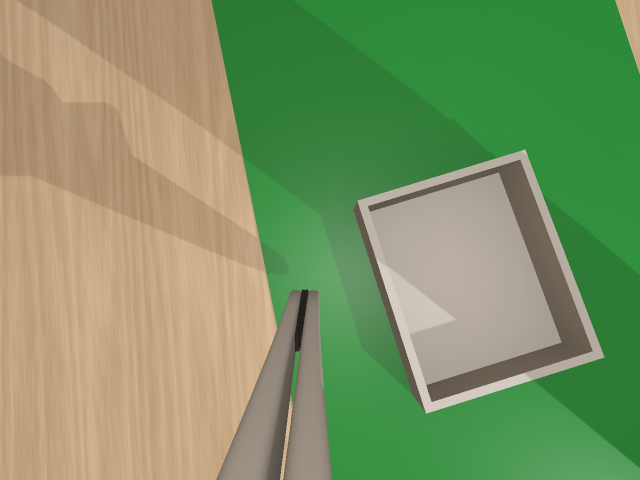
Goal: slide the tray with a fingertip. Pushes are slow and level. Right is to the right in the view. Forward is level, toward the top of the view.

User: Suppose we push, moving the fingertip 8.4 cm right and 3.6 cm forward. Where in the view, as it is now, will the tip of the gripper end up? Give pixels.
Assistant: [473, 223]

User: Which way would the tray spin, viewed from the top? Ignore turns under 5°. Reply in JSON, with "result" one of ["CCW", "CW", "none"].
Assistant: {"result": "CW"}
